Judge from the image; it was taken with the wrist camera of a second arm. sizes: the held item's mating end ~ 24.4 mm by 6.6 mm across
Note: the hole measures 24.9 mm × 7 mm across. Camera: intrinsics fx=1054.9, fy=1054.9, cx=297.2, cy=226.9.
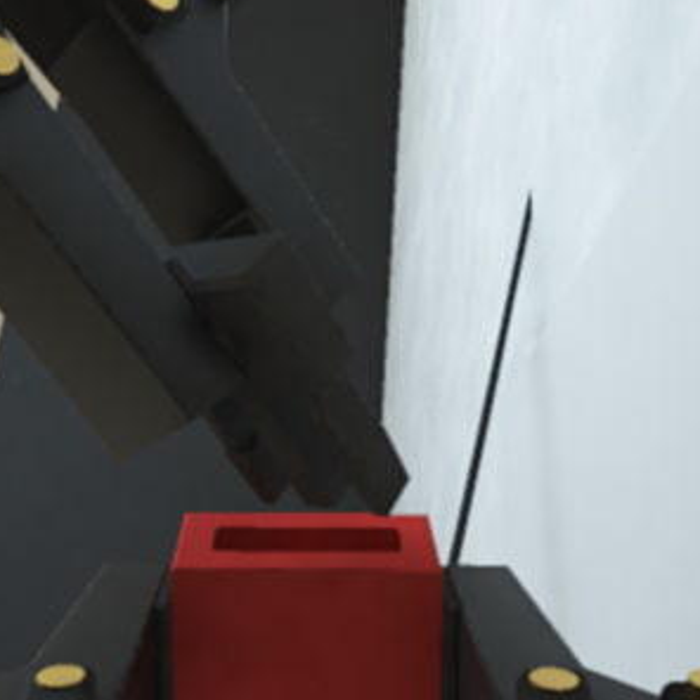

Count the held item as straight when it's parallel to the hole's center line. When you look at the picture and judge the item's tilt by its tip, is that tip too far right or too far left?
The tip is too far right.
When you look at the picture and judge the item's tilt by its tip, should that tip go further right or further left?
The tip should go further left.
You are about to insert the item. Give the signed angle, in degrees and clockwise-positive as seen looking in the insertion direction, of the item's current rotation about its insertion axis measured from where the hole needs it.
+38°
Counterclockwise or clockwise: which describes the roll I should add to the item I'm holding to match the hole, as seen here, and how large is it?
Counterclockwise, 38°.
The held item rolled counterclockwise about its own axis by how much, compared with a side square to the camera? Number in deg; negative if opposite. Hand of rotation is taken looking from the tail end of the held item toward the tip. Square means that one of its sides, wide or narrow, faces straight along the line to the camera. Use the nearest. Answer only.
36
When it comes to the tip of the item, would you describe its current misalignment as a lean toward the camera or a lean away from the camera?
Away
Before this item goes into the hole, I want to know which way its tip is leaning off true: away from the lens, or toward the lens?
Away from the lens
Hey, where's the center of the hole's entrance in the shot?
[306, 539]
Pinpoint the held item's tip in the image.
[333, 490]
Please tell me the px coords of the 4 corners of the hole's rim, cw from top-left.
[215, 526], [398, 527], [403, 552], [210, 551]
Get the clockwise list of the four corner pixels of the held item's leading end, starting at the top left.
[286, 467], [411, 477], [388, 517], [261, 503]
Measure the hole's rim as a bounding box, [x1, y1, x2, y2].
[210, 526, 403, 552]
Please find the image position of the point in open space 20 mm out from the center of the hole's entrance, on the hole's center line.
[307, 394]
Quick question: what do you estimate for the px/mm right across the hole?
7.6
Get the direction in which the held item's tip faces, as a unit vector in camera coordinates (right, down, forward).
[0.47, 0.79, 0.38]
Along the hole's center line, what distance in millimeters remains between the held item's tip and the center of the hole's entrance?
7 mm
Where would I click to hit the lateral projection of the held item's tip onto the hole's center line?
[307, 490]
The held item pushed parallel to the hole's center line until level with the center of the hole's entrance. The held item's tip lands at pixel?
[333, 539]
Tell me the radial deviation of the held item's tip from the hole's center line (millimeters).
4
